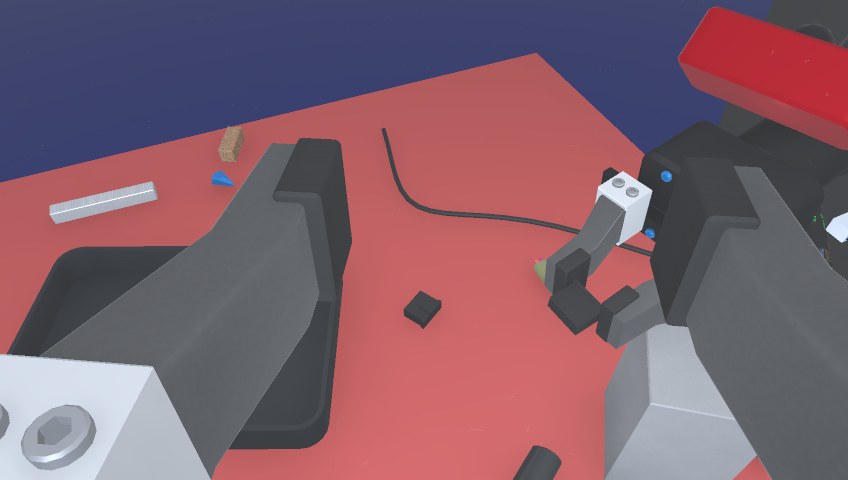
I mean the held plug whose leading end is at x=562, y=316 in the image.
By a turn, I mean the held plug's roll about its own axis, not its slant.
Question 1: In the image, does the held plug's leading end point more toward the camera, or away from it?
toward

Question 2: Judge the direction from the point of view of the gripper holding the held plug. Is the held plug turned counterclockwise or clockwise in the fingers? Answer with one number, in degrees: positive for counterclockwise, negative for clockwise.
6

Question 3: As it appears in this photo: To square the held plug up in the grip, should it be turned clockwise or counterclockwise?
counterclockwise
